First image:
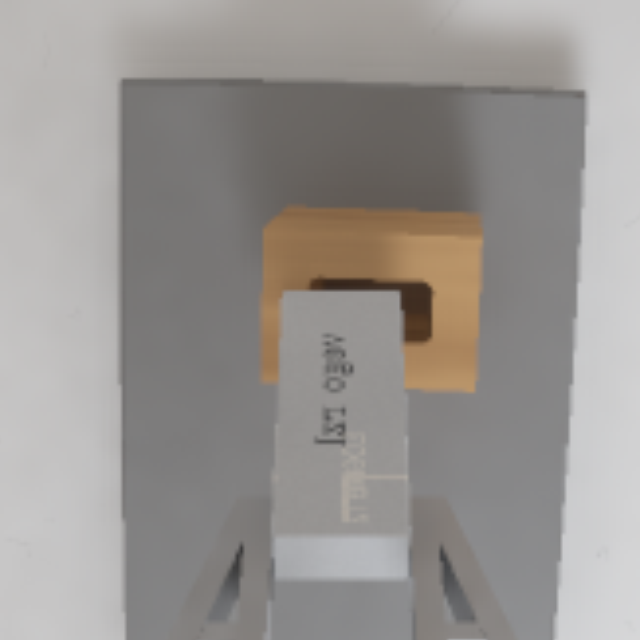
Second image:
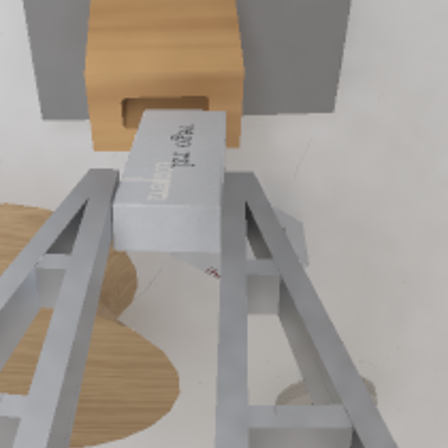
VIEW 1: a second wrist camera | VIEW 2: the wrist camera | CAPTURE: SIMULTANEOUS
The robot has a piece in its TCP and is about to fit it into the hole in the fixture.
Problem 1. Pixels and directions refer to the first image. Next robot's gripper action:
Tilt the piece's tail end 4 degrees to the left and 28 degrees toward the top of the picture, pivoting on its tip. Shift the piece 3 mm to the right and 1 mm toward the bottom of the picture. Then slide it straight in.

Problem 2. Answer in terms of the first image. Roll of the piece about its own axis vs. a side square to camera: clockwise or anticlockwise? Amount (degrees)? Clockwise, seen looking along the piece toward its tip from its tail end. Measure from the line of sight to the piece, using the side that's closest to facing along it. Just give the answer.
0 degrees
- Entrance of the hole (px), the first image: (369, 310)
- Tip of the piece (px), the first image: (341, 311)
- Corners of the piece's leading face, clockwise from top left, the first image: (281, 289), (400, 289), (399, 333), (283, 333)
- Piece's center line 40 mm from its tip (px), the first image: (341, 557)
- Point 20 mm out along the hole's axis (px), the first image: (357, 344)
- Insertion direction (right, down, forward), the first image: [0.08, -0.27, 0.96]
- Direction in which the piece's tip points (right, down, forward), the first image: [0.00, -0.69, 0.73]
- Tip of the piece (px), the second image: (184, 128)
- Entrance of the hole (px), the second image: (165, 112)
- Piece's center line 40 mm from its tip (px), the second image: (166, 229)
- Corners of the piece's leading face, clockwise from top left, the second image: (143, 109), (226, 110), (226, 147), (144, 146)
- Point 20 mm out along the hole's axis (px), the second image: (168, 203)
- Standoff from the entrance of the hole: 3 mm
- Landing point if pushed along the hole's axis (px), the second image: (184, 114)
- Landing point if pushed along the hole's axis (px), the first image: (343, 306)
